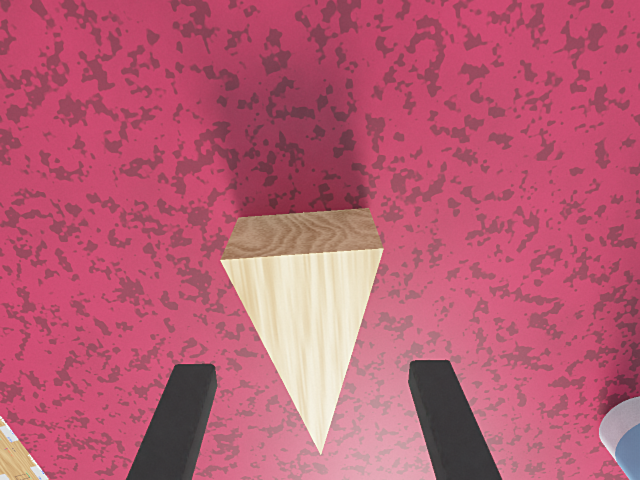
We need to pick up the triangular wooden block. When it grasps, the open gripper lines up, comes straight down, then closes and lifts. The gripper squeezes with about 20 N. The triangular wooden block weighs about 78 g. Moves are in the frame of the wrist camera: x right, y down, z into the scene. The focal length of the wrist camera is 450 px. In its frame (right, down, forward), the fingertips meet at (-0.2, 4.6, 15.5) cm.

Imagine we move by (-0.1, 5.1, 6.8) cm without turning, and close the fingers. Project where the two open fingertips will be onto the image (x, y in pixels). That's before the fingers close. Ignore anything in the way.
(245, 436) and (378, 433)

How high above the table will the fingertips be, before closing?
2.4 cm

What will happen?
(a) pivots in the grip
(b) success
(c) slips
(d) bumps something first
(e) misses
e

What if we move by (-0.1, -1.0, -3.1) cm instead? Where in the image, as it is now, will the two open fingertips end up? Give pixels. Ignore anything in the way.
(185, 371) and (425, 367)

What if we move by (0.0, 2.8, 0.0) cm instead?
(216, 456) and (408, 452)

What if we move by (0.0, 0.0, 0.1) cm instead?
(217, 374) and (407, 371)

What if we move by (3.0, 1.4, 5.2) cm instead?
(308, 370) and (452, 368)

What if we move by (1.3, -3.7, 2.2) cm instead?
(261, 265) and (429, 263)

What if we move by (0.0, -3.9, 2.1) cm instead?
(228, 258) and (398, 256)

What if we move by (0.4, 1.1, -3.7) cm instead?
(199, 459) and (452, 454)

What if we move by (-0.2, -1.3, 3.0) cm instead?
(229, 322) and (389, 320)
